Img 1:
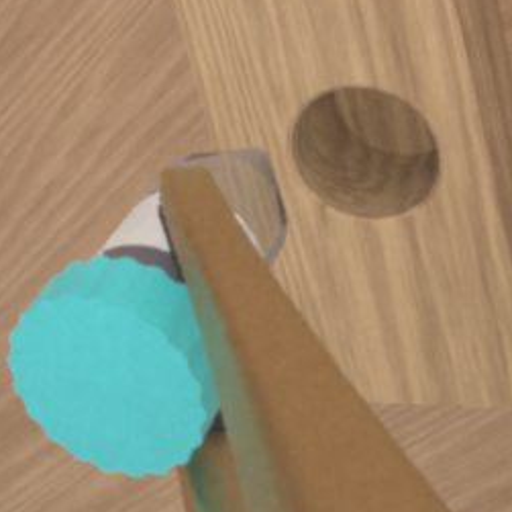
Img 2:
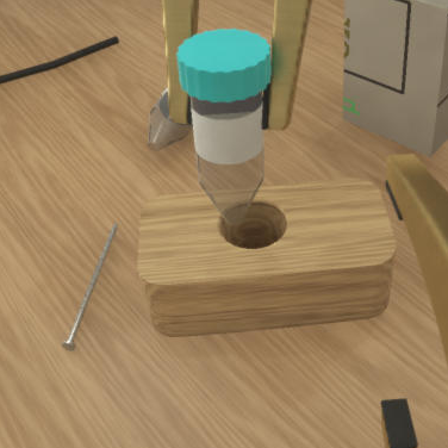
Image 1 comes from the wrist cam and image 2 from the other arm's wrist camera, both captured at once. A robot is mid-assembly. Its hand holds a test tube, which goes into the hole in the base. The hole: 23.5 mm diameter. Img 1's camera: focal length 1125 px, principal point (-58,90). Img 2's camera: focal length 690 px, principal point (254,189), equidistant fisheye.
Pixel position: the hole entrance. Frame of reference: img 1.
(361,156)
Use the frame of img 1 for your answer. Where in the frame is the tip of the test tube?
(254,160)
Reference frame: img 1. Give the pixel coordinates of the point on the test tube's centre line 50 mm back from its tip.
(138,334)
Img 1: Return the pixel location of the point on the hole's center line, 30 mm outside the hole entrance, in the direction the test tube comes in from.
(307,241)
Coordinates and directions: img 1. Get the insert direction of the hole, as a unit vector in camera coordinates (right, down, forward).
[0.54, -0.36, 0.76]
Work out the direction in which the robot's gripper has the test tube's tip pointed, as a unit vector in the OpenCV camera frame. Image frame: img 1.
[0.51, -0.38, 0.77]
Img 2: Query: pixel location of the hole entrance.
(253,223)
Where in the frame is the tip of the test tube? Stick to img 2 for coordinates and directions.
(234,220)
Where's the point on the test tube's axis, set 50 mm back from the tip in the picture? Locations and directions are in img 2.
(225,85)
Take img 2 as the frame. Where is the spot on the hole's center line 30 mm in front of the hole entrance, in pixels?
(248,155)
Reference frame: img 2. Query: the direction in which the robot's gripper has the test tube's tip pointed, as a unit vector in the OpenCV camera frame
[0.03, 0.77, 0.64]
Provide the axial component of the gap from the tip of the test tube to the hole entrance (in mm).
13.8 mm
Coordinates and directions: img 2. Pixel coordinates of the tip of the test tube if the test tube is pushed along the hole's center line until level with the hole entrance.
(237,249)
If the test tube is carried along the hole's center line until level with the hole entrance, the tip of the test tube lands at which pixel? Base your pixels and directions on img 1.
(281,127)
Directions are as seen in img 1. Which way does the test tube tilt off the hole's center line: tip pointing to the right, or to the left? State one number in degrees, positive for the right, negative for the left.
-2
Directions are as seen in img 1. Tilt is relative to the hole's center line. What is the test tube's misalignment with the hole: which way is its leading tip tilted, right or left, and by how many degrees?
Left, 2 degrees
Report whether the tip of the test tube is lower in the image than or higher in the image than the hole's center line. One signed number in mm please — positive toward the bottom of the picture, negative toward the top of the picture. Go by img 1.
-1.5
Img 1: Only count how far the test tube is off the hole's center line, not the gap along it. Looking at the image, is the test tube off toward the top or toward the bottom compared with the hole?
It's off toward the top of the image.
